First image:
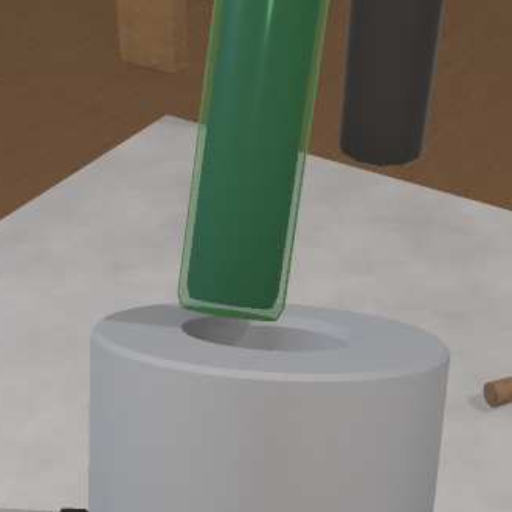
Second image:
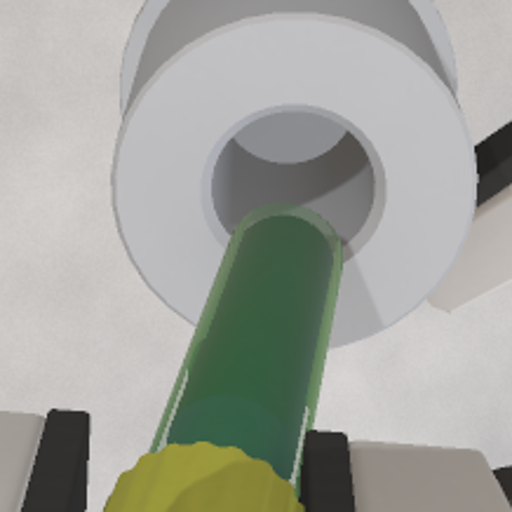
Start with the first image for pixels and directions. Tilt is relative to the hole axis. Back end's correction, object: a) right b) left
b

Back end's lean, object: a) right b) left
a

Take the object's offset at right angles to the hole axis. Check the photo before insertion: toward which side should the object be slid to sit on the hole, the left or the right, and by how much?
The right, 3 mm

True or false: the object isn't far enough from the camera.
False

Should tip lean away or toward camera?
away

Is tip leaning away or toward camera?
toward
